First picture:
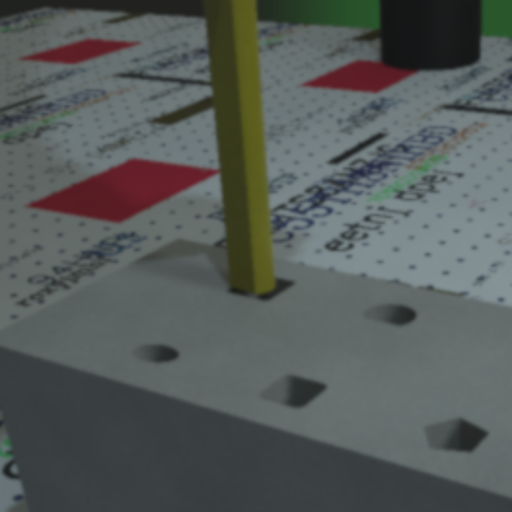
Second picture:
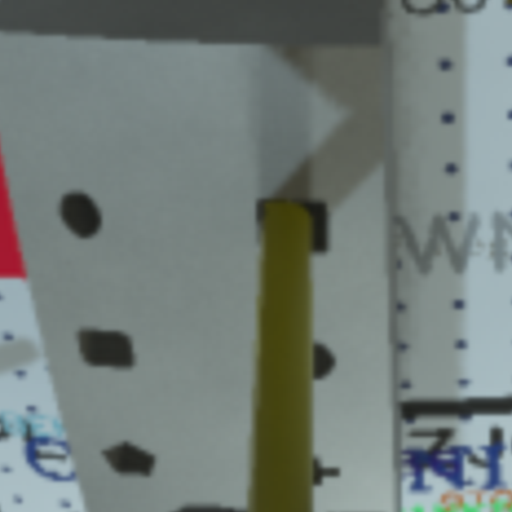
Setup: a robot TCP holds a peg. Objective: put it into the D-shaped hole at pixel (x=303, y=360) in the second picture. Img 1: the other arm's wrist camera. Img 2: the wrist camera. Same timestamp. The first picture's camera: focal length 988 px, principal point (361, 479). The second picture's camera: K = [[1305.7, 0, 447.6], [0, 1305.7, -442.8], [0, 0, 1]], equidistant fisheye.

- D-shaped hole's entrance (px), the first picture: (389, 315)
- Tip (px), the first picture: (252, 286)
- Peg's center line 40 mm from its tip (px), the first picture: (232, 44)
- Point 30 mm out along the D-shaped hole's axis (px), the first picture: (386, 133)
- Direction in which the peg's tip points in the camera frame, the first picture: [0.02, 0.86, 0.51]
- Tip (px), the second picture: (280, 223)
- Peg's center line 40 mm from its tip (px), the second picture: (274, 440)
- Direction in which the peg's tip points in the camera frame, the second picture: [-0.09, -0.16, 0.98]
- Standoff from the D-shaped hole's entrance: 0.4 mm
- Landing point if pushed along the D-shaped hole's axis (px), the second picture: (281, 221)
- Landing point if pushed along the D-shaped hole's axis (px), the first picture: (252, 289)

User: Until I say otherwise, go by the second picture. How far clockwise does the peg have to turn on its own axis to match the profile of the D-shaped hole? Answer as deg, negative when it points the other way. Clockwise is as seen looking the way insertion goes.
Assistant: -11

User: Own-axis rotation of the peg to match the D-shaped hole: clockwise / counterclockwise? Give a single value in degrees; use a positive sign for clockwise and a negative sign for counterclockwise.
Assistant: -11

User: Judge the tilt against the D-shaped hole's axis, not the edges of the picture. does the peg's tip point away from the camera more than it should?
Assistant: yes

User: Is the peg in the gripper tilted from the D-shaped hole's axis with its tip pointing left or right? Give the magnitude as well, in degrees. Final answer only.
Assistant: Left, 4°

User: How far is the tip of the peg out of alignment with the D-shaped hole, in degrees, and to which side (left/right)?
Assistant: 4 degrees, left

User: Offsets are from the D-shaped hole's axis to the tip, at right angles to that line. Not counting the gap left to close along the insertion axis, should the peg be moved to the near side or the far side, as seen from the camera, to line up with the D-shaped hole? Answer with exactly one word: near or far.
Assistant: far

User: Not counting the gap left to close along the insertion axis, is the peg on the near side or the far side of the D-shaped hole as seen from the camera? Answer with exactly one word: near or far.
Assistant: near

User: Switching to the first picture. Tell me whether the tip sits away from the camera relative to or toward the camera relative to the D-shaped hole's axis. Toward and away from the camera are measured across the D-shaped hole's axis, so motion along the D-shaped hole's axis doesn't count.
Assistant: Away

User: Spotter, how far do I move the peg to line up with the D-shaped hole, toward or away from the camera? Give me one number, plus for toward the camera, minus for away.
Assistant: +14.3 mm
